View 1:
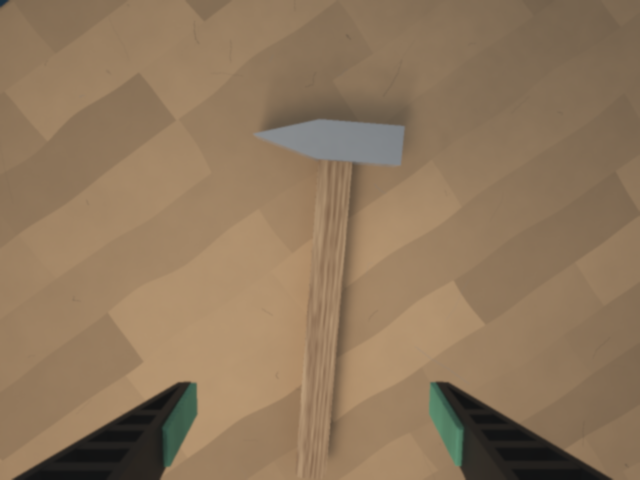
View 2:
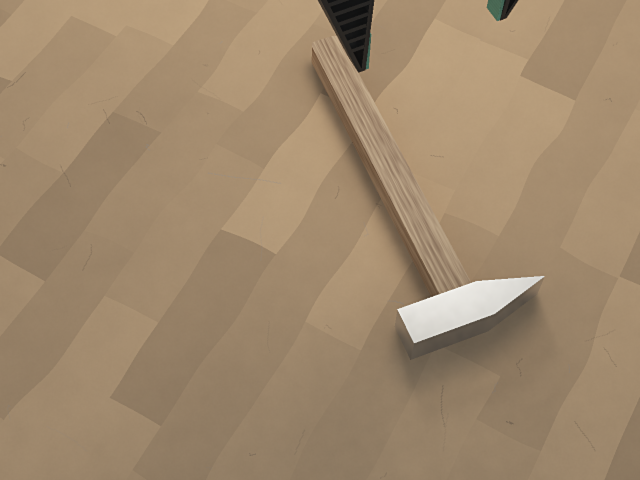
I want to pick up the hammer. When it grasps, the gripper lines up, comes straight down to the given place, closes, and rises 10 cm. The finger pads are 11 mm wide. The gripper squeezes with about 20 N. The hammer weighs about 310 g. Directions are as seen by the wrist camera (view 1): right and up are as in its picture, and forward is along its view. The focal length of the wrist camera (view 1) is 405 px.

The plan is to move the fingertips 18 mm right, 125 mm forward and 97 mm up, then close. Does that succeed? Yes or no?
Yes

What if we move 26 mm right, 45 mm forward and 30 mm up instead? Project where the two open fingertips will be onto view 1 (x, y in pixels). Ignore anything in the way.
(289, 288) and (460, 288)

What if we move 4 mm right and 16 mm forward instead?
(222, 380) and (428, 380)
